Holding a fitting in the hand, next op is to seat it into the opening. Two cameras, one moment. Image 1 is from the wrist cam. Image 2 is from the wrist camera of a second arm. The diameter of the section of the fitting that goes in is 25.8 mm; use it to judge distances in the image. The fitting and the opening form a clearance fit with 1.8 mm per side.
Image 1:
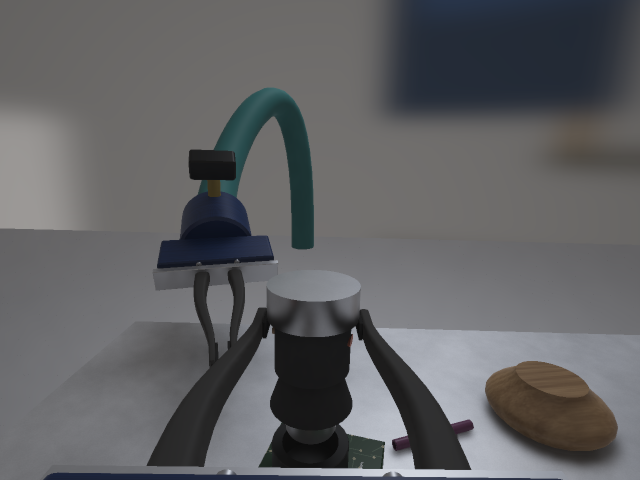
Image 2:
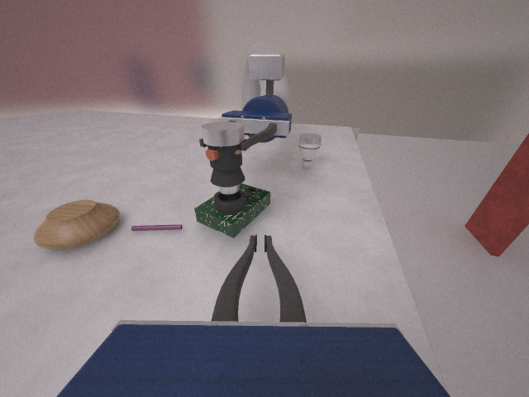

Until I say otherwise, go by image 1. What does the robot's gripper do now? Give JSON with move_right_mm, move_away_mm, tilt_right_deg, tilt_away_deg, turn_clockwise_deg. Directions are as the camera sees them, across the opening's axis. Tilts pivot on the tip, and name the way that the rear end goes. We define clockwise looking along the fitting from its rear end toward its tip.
{"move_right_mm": 0.0, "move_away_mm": 0.0, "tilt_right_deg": 0, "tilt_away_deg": 0, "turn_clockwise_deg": 0}
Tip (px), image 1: (310, 426)
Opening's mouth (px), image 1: (310, 440)
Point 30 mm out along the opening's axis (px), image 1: (311, 389)
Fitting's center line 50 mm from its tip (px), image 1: (312, 337)
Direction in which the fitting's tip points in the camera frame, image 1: [-0.02, 0.98, 0.21]
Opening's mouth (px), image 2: (229, 195)
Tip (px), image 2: (229, 189)
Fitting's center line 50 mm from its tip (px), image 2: (225, 151)
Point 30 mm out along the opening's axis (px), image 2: (227, 174)
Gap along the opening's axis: 8.5 mm
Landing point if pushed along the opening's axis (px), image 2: (229, 195)
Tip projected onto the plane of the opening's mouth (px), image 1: (310, 440)
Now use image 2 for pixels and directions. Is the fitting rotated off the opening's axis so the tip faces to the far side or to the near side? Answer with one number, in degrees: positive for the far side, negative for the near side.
0.0
